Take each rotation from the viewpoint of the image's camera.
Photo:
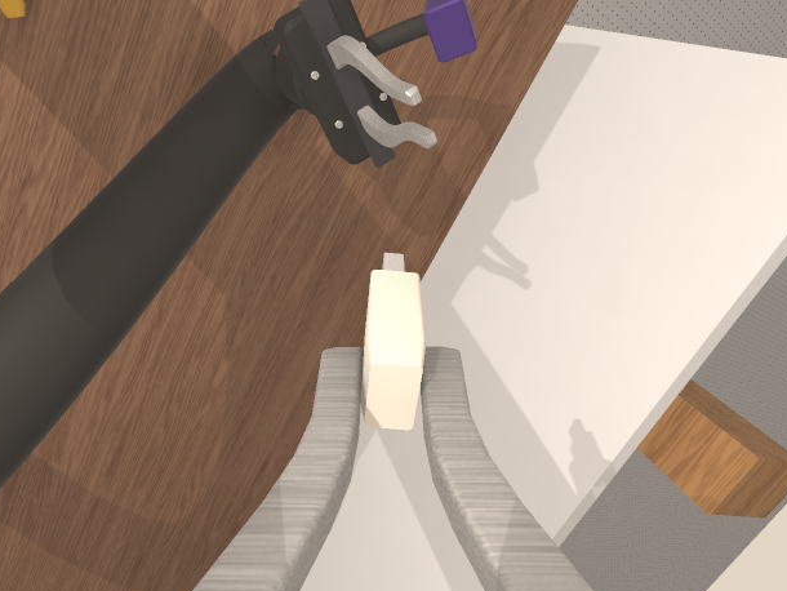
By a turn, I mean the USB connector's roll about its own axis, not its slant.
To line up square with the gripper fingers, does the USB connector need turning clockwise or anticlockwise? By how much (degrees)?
Anticlockwise, 6°

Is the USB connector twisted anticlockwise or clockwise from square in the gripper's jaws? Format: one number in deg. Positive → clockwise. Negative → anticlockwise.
6
